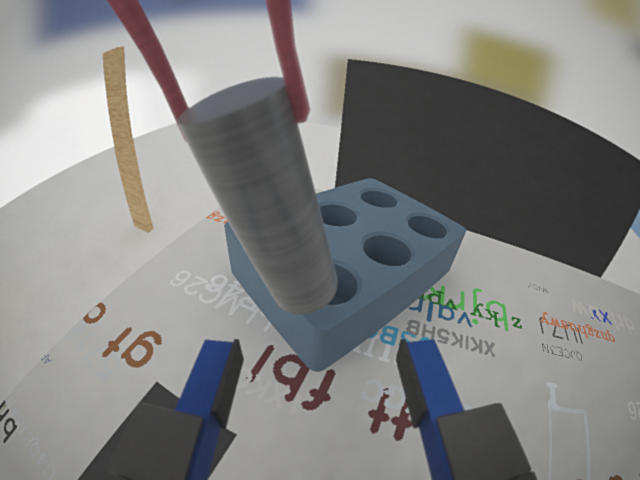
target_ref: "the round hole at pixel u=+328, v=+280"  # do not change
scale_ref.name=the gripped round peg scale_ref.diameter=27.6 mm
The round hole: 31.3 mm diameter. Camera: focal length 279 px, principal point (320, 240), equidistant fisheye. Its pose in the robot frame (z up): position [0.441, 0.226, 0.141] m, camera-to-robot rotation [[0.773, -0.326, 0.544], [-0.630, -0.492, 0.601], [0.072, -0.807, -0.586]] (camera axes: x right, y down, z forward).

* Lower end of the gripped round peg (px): (304, 285)
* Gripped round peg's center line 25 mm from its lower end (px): (288, 246)
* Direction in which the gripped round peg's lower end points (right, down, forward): [0.19, 0.66, 0.72]
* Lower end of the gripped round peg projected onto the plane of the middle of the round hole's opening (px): (303, 311)
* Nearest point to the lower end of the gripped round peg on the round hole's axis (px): (331, 253)
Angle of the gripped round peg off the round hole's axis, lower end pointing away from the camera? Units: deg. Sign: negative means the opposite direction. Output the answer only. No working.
13
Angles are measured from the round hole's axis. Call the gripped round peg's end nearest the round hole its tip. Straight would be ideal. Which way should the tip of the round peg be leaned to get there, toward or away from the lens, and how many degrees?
Toward the lens, 13°
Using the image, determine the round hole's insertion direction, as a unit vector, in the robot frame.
[0.00, 0.00, -1.00]
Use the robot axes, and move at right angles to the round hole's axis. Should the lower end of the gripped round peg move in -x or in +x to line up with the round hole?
+x
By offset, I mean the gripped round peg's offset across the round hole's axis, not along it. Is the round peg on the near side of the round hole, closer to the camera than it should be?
Yes
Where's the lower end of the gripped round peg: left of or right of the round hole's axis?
Left
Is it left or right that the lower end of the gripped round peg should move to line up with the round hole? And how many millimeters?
10.6 mm right
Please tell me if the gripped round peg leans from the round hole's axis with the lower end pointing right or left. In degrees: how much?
14° right
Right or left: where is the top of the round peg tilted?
left
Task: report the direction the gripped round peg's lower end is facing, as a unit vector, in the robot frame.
[0.32, -0.01, -0.95]
